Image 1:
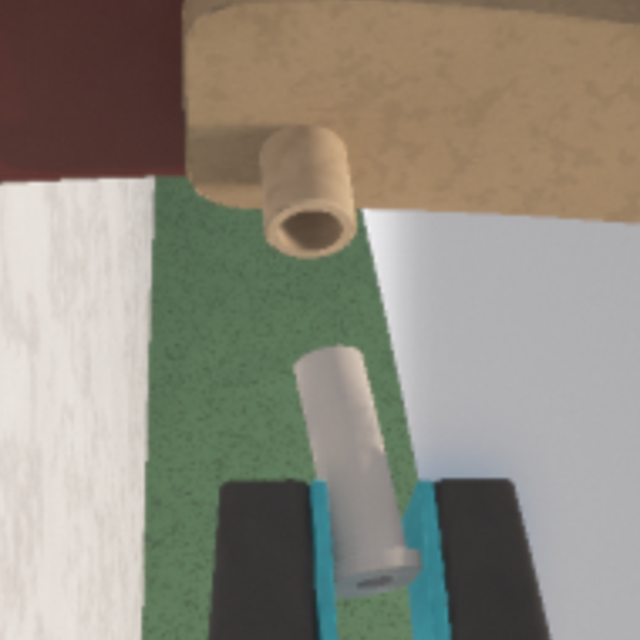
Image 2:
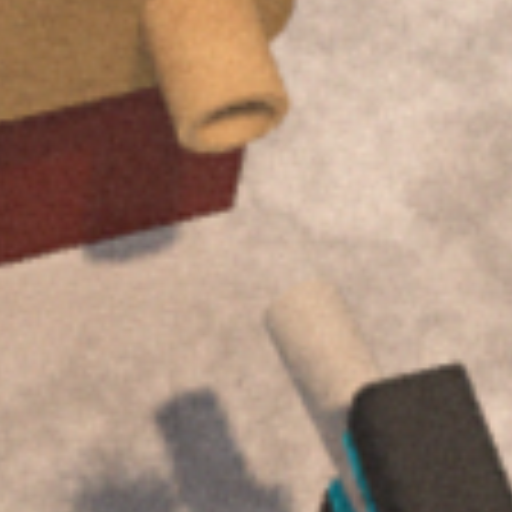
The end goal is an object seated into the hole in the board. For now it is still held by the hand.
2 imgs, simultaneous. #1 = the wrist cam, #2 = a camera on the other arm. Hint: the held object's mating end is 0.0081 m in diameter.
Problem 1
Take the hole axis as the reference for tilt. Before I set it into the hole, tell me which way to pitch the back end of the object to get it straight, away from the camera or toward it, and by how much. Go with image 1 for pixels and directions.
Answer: Toward the camera by 5.8°
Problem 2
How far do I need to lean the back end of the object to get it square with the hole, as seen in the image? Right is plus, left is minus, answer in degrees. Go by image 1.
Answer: -7.0°
